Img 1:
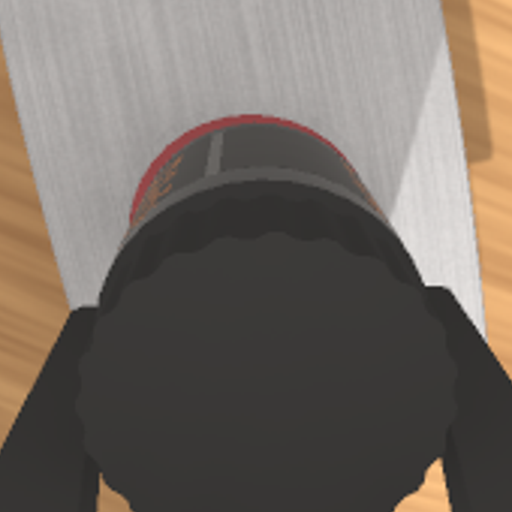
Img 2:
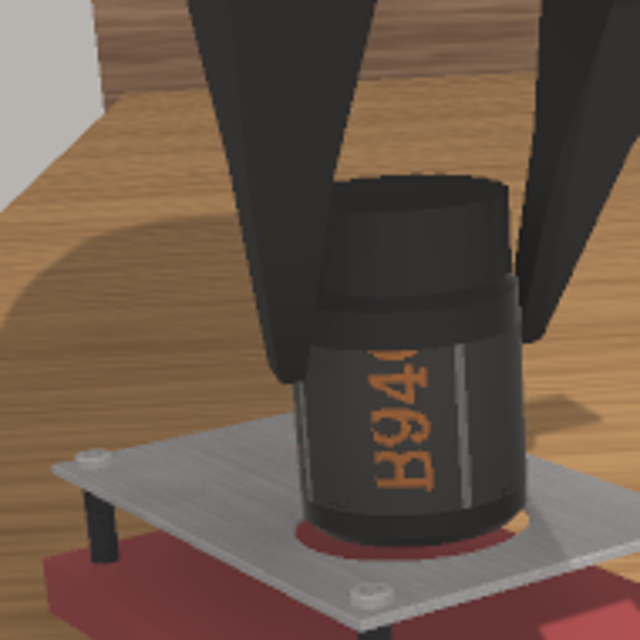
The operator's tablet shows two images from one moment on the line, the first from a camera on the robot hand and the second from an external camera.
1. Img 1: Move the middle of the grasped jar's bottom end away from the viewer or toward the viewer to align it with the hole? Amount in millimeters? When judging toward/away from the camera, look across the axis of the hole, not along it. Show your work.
Img 1: leading end at (256, 237), hole at (250, 237)
Img 2: leading end at (416, 515), hole at (411, 517)
Let g be the gap along the axis, d the offset away from img 1's camera, and s the offset to the right in img 1
s ≈ 0.8 mm
In img 1 it looks 0.0 mm out along the axis: 0.31 g + 0.95 d - 0.01 s = 0.0
In img 2 it looks 0.3 mm out along the axis: 0.95 g - 0.29 d + 0.12 s = 0.3
Solving: g = 0.2 mm, d = -0.1 mm
Answer: 0.1 mm away

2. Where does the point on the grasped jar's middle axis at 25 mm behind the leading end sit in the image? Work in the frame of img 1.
(260, 303)

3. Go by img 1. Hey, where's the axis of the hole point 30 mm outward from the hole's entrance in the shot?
(253, 321)

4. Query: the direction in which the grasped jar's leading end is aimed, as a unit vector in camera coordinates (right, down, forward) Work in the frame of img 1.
[0.00, -0.16, 0.99]

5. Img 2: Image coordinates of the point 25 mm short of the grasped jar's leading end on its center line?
(406, 358)

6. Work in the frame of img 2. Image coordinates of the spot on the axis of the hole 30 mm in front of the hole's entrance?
(398, 328)

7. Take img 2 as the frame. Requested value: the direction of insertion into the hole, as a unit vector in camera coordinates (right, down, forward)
[0.05, 0.93, 0.36]

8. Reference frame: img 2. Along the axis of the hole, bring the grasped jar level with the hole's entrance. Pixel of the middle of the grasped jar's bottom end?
(416, 516)

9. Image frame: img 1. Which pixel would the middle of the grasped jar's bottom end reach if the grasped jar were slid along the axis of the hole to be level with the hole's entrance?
(256, 237)
